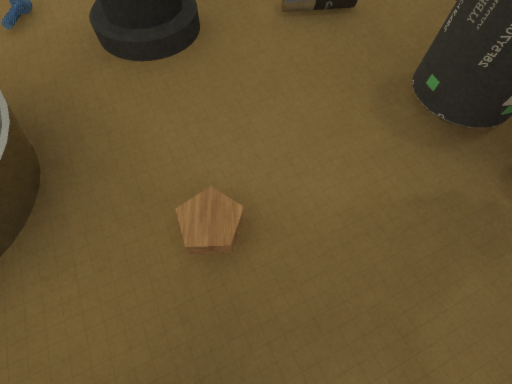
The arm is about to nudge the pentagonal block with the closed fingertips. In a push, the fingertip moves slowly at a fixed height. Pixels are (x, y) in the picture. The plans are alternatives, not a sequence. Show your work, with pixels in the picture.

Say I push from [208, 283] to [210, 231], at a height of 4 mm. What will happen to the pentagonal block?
Center of mass: [210, 222]
The line of the push goes through the center of mass.
That leaves almost no lever to turn it.
Answer: It slides along with almost no turn.

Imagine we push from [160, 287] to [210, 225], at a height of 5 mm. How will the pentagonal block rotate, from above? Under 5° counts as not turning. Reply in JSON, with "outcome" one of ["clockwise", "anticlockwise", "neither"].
Center of mass: [210, 222]
Looking along the push, its line passes 1 mm right of the center of mass.
That leaves almost no lever to turn it.
Answer: {"outcome": "neither"}
